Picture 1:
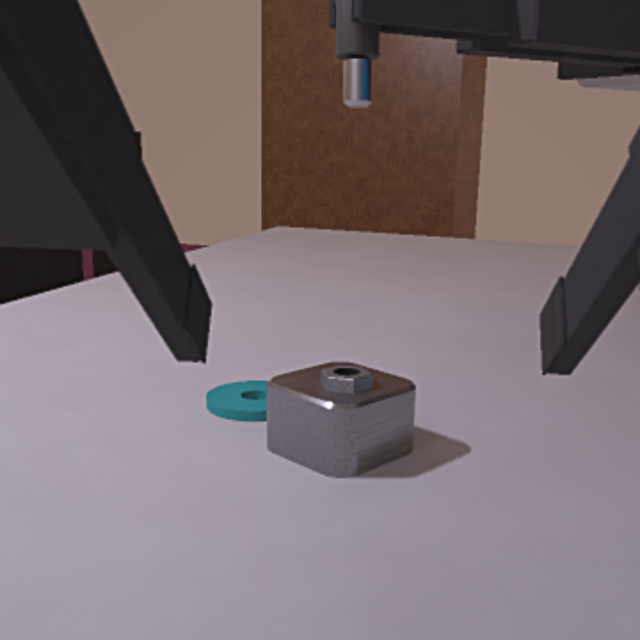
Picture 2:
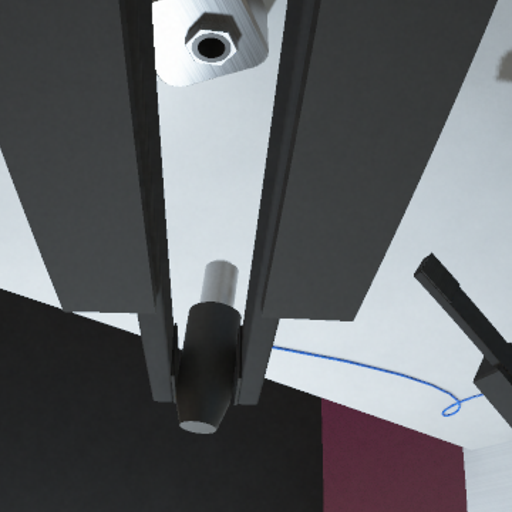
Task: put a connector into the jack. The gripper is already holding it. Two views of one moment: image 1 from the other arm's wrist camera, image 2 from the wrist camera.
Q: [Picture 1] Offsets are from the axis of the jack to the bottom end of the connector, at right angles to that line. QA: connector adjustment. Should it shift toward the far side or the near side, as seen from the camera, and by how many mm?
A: Far side, 5 mm
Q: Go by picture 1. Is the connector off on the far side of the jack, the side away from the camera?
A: No
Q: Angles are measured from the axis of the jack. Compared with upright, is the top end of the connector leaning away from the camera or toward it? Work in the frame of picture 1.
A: away
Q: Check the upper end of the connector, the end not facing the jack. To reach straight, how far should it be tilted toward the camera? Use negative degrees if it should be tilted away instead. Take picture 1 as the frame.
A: 6°
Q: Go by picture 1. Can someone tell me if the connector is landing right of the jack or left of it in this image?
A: It's landing right of it.
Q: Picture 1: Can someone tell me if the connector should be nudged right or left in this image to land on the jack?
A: It should be nudged left.
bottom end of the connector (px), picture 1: (357, 106)
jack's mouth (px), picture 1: (346, 371)
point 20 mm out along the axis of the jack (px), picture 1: (348, 311)
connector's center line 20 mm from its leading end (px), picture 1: (357, 35)
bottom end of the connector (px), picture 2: (222, 265)
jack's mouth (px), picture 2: (211, 48)
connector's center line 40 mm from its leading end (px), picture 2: (199, 417)
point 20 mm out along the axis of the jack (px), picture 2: (209, 88)
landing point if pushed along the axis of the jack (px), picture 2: (227, 50)
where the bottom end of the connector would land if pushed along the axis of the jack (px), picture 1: (349, 376)
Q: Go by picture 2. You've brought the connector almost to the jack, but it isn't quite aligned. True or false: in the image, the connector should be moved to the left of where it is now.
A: True
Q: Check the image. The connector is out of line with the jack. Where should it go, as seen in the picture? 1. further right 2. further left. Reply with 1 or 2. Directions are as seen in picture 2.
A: 2
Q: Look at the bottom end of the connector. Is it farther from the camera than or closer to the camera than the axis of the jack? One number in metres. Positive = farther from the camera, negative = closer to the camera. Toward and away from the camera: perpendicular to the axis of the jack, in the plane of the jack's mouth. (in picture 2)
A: 0.001
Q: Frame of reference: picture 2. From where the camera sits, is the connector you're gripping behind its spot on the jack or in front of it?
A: Behind
